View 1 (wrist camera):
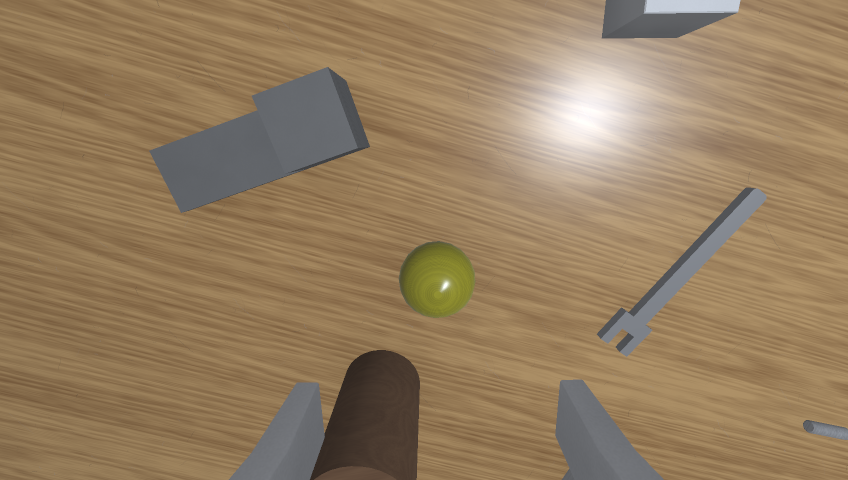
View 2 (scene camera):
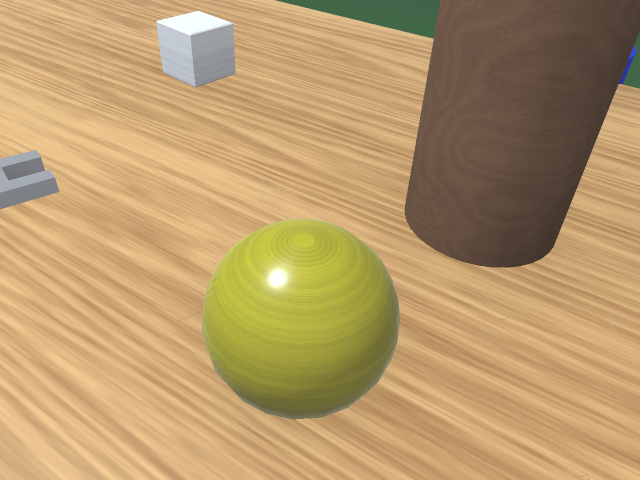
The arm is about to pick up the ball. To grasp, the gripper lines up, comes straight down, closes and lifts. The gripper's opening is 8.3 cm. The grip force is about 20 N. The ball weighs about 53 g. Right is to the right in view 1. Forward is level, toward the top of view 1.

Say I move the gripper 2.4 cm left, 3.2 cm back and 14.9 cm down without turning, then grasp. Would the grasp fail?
Yes.

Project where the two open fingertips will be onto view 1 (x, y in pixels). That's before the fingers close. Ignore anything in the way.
(348, 308) and (456, 306)

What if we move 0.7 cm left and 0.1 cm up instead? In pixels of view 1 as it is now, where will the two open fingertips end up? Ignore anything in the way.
(300, 414) and (538, 412)

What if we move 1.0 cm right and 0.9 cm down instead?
(355, 394) and (576, 392)

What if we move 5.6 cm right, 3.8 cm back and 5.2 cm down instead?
(464, 401) and (625, 400)

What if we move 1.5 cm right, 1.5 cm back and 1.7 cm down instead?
(372, 411) and (576, 410)

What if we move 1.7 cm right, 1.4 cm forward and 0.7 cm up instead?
(366, 389) and (623, 387)

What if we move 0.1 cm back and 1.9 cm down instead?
(334, 380) and (541, 378)

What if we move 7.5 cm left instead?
(111, 409) and (343, 407)

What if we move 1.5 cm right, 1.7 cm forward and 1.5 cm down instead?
(367, 346) and (586, 344)
